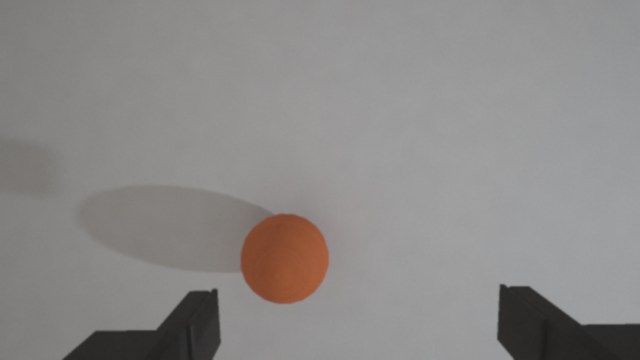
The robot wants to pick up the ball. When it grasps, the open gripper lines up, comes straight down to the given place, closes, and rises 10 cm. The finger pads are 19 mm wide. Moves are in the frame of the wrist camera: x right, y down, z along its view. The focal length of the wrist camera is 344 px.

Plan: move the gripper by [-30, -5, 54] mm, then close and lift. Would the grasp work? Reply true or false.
true

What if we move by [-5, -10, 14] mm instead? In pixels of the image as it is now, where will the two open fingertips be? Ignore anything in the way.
[218, 275] and [465, 271]

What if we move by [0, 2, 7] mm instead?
[225, 313] and [486, 310]

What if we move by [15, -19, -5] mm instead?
[263, 261] and [553, 257]

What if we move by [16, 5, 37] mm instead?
[280, 293] and [490, 290]
